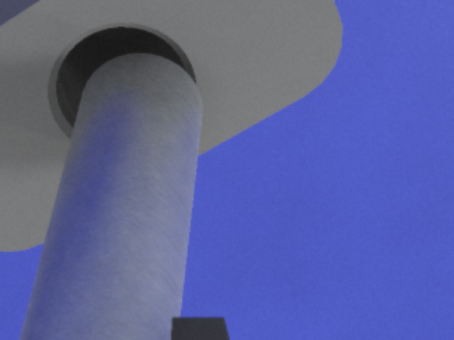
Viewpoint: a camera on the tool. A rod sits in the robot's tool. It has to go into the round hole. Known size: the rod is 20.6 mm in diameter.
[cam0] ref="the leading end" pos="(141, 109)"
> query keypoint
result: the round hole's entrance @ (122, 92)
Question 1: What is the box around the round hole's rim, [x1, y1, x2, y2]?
[55, 30, 187, 150]

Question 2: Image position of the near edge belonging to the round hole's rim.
(118, 30)

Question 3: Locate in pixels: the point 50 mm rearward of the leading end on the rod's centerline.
(109, 282)

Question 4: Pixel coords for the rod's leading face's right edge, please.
(202, 109)

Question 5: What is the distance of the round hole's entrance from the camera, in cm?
22.5 cm

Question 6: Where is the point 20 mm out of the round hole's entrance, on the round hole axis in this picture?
(124, 153)

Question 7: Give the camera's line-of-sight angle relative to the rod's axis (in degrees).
29 deg

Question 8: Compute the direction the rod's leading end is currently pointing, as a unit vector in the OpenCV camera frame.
[0.12, -0.65, 0.75]

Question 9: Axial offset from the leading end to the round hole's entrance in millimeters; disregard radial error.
1.4 mm

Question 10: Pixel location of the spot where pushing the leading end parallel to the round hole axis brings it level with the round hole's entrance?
(141, 105)

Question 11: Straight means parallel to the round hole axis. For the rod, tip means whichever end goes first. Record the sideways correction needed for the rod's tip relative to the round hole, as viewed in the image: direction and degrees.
Left, 7°

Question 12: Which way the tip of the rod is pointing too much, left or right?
It points too much to the right.

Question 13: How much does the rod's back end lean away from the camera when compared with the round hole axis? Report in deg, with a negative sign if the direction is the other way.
-1

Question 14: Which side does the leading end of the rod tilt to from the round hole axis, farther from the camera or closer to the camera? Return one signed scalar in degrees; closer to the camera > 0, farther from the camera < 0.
-1

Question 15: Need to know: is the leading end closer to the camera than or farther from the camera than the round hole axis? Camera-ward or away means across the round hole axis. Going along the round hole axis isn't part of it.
farther
